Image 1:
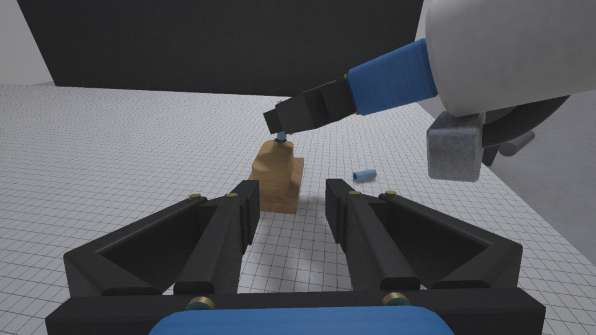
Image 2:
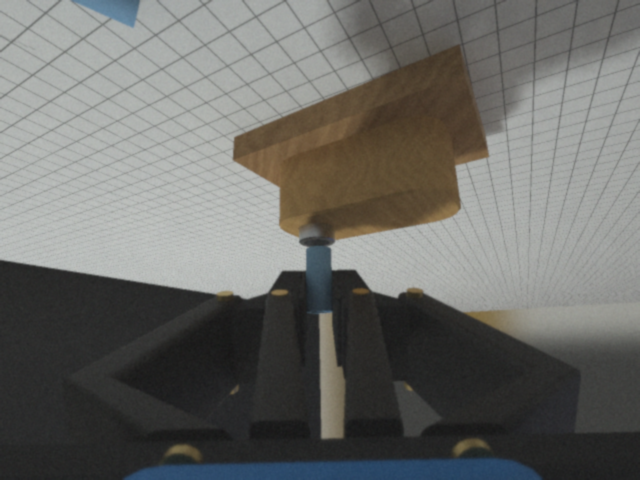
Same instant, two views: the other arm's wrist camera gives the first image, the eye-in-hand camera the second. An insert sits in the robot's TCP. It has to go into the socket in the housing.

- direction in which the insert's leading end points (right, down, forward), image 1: [-0.01, 0.88, 0.48]
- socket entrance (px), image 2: [317, 242]
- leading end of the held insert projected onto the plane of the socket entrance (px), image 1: [281, 140]

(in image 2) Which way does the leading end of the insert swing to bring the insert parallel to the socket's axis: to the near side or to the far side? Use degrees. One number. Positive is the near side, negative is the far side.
0
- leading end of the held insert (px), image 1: [281, 137]
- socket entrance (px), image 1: [280, 140]
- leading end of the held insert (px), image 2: [318, 249]
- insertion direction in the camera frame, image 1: [-0.01, 0.88, 0.48]
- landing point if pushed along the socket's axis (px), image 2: [318, 240]
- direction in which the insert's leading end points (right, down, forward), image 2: [-0.02, -0.96, 0.29]

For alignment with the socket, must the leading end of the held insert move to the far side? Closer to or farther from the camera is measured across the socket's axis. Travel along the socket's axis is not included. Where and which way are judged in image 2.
yes

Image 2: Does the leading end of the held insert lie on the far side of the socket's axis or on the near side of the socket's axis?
near side
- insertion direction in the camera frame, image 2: [-0.02, -0.96, 0.29]

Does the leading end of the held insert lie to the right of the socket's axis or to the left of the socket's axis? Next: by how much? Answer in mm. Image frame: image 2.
1 mm right
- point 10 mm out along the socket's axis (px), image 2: [317, 267]
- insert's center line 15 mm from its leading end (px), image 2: [319, 288]
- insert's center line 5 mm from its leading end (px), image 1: [281, 133]
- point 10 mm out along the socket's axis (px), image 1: [279, 131]

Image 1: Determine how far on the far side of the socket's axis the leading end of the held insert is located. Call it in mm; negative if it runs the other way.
-2
